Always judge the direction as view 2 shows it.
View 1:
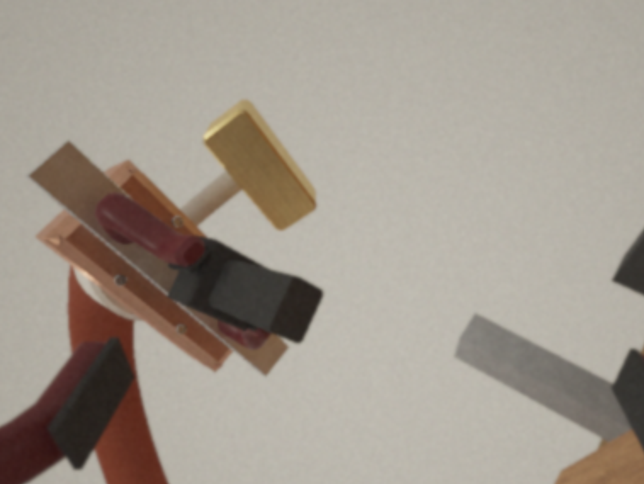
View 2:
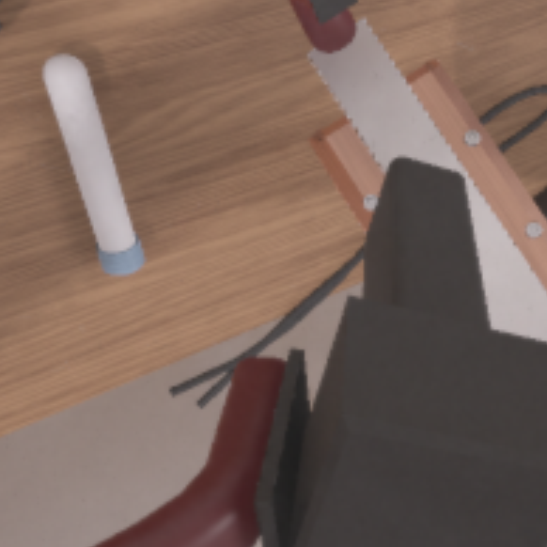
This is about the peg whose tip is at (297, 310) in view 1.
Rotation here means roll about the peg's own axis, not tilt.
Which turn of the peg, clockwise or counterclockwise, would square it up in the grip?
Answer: Counterclockwise

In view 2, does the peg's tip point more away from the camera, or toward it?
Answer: Away
